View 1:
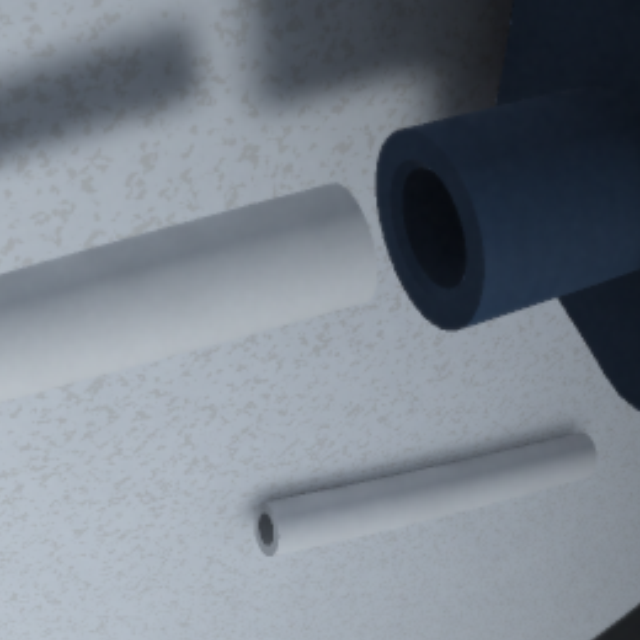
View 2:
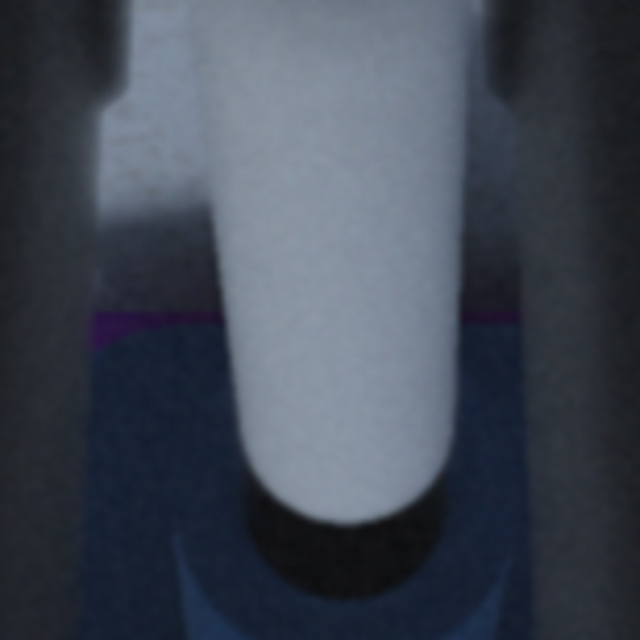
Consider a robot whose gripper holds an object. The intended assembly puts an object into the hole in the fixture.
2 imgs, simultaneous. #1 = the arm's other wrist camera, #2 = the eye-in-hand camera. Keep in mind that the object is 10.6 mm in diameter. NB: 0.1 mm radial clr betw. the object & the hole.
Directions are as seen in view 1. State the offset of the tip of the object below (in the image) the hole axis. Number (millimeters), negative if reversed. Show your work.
Tip at (348, 242), hole at (426, 230)
Gap along the axis ≈ 8.6 mm
Pushed straight in, it lands at (421, 222)
Its miss has a component of 9.2 px up in the image
Scale that way ≈ 11.53 px/mm
Offset = 9.2 / 11.53 = 0.8 mm
So: -0.8
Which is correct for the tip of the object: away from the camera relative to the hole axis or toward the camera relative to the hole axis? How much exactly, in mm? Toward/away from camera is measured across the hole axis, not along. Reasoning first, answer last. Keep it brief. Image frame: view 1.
View 1: tip at (348, 242), hole at (426, 230)
View 2: tip at (347, 415), hole at (344, 490)
Let g be the gap along the axis, d the offset away from view 1's camera, and s the offset downward in view 1
s ≈ -0.8 mm
In view 1 it looks 7.6 mm out along the axis: 0.84 g + 0.54 d = 7.6
In view 2 it looks 0.0 mm across the axis (right is positive): -0.81 d - 0.59 s = 0.0
Solving: g = 8.7 mm, d = 0.6 mm
So: Away, 0.6 mm
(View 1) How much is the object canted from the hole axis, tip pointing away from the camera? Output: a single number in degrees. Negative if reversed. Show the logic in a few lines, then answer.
Tip at (348, 242)
20 mm back along its center line: (152, 296)
If it were straight, that would be at (154, 298)
The difference has a component of 2.4 px away from the camera
At about 2.61 px/mm, that's 2.4 / 2.61 = 0.9 mm
Its rear end leans asin(0.9 / 20) = 3° that way, so its tip points toward the camera
So: -3
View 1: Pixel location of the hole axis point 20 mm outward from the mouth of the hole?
(247, 281)
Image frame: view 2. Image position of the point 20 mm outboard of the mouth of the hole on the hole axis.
(349, 353)
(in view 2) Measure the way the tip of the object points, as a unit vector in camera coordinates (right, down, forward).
[0.03, 0.60, 0.80]
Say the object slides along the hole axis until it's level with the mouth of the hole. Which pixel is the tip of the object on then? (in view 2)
(345, 471)
